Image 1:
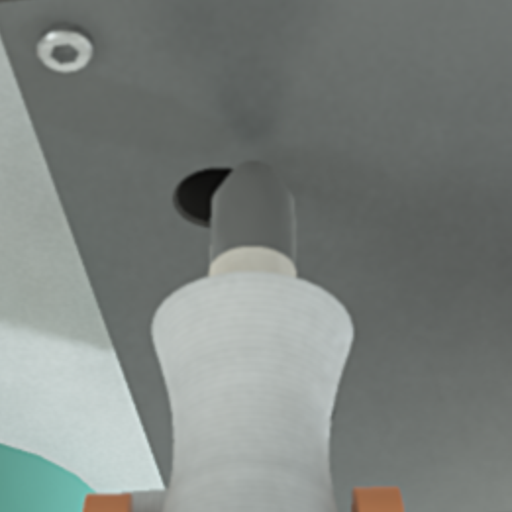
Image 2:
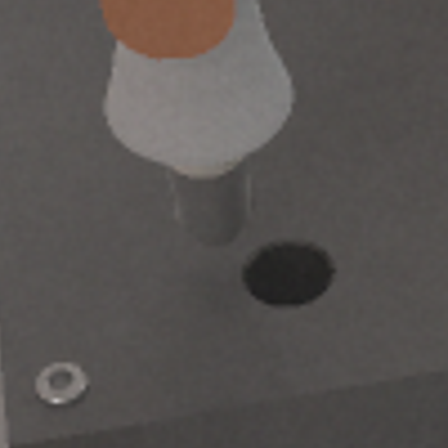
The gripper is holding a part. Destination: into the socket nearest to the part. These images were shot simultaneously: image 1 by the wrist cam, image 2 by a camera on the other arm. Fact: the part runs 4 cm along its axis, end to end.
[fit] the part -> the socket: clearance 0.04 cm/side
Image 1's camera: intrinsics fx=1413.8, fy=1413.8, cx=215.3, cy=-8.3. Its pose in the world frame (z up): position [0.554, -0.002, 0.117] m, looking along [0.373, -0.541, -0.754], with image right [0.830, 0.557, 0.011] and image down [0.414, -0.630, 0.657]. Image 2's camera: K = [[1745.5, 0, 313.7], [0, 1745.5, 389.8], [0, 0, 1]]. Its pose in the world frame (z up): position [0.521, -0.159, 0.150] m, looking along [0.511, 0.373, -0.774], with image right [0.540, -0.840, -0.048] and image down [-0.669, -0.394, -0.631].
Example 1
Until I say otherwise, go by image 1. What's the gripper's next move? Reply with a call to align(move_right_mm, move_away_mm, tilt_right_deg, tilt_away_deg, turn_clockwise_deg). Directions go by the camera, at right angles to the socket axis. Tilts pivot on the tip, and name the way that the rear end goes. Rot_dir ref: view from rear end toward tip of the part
align(-3.3, 6.6, 2, 0, 0)
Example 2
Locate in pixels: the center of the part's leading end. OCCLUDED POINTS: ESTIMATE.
x=253, y=175
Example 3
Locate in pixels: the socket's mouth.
x=219, y=198
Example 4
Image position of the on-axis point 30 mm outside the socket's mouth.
x=224, y=481
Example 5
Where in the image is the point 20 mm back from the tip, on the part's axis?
x=251, y=359
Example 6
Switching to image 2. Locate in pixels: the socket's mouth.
x=288, y=272
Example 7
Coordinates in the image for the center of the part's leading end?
x=217, y=231
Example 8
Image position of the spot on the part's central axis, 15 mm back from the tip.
x=201, y=119
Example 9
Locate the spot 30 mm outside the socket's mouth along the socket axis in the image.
x=266, y=27
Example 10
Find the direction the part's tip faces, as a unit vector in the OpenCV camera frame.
[0.05, 0.60, 0.80]
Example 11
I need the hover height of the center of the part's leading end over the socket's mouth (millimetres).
2.9
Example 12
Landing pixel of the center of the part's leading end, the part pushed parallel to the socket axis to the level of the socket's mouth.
x=219, y=252
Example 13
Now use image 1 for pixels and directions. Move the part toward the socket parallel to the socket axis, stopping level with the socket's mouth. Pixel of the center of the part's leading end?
x=252, y=151
